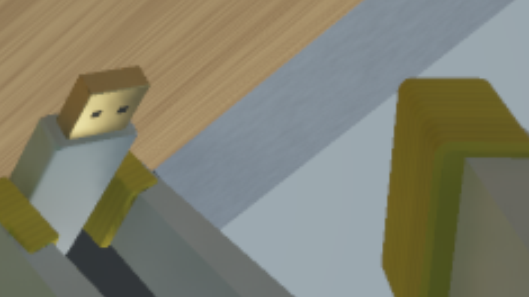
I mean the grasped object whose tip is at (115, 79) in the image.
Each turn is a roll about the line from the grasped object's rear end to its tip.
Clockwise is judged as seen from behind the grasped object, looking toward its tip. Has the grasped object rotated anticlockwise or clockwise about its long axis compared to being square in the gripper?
anticlockwise

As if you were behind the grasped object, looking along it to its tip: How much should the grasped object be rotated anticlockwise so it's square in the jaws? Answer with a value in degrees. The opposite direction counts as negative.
-15

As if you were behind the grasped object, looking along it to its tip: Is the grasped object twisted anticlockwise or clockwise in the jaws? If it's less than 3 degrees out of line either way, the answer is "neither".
anticlockwise

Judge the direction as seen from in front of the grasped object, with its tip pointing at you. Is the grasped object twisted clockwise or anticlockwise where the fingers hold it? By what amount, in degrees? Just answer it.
clockwise, 15 degrees
